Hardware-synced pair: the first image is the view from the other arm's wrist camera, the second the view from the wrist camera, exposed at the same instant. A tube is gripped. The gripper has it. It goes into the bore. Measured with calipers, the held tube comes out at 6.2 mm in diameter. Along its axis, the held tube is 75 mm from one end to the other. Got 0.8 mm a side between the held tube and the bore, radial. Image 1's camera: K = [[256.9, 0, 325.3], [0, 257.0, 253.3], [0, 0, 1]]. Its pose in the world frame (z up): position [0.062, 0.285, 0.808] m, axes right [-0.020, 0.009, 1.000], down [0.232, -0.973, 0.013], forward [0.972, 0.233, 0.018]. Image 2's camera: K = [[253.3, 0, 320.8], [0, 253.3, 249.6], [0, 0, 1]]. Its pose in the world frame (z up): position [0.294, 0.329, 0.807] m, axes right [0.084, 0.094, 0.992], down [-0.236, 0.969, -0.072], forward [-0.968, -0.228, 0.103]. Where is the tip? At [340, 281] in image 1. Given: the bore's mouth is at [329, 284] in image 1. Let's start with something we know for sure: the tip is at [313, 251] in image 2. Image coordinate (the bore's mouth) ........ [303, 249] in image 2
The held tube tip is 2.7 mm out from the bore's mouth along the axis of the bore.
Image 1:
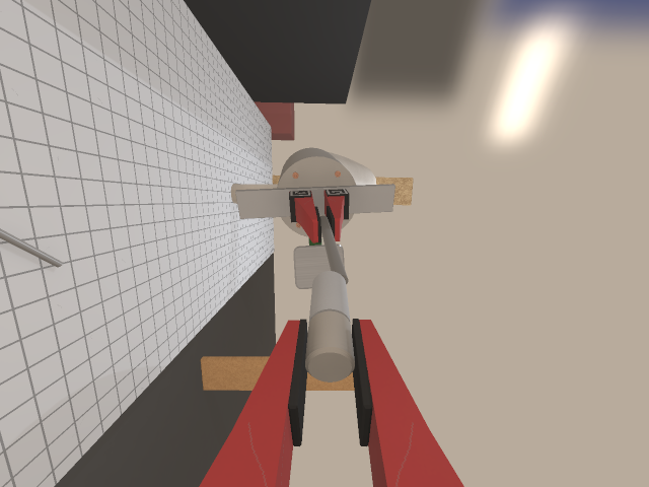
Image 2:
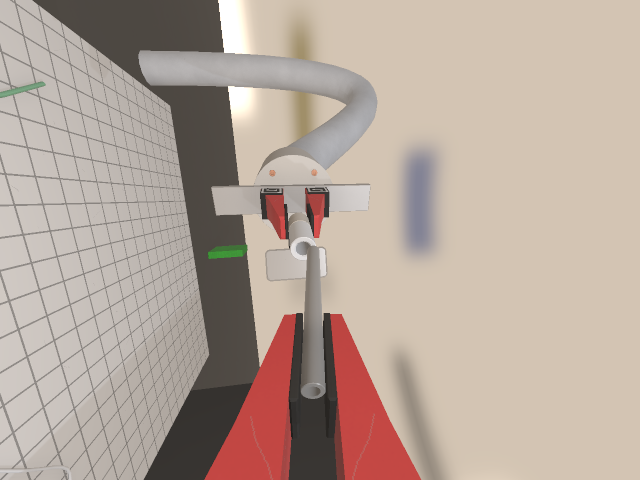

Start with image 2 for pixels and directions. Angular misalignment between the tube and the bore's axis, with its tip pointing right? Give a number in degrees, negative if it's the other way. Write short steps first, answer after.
Tip at [313, 251]
50 mm back along its center line: [313, 320]
If it were straight, that would be at [330, 318]
The difference has a component of 17.0 px left
At about 2.98 px/mm, that's 17.0 / 2.98 = 5.7 mm
Its tail end leans asin(5.7 / 50) = 7° that way, so its tip points right
=> 7
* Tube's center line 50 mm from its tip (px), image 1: [327, 234]
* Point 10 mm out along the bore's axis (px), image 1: [329, 272]
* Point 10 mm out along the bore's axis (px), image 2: [304, 258]
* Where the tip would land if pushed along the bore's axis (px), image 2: [312, 248]
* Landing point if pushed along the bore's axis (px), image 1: [341, 284]
